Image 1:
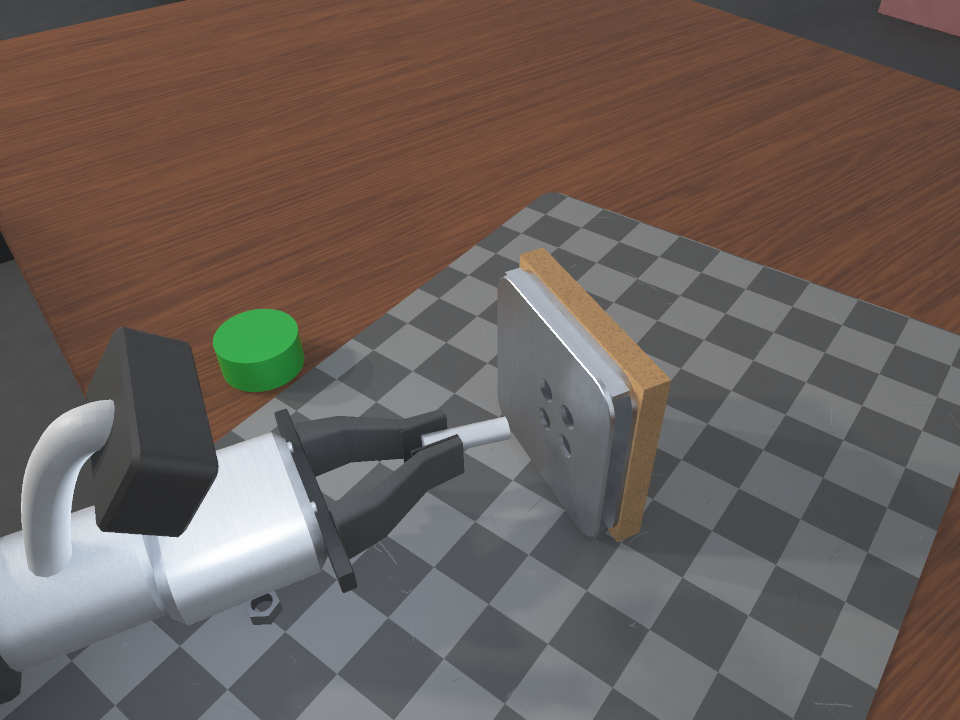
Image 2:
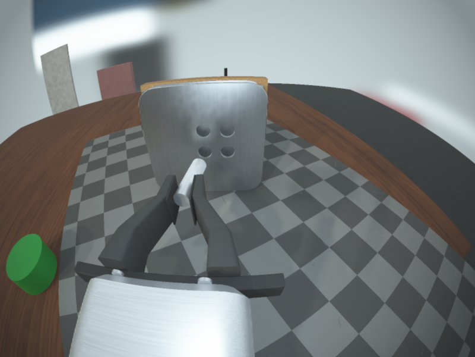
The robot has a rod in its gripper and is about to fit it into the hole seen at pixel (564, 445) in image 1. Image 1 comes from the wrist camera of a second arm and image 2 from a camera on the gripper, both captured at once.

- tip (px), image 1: (506, 427)
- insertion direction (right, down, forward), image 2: [-0.04, -0.60, 0.80]
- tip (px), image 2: (199, 164)
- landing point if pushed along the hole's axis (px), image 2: (202, 152)
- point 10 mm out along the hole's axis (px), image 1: (544, 453)
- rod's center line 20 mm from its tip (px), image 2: (190, 181)
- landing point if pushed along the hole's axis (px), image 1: (541, 414)
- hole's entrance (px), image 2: (227, 151)
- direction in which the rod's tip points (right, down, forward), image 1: [0.96, -0.19, 0.20]
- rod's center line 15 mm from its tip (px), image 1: (474, 435)
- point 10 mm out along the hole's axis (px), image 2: (227, 158)
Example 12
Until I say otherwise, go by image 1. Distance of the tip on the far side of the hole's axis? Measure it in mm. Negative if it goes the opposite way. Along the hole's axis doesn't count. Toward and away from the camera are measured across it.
12.0
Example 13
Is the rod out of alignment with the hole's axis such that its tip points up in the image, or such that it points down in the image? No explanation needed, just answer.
down
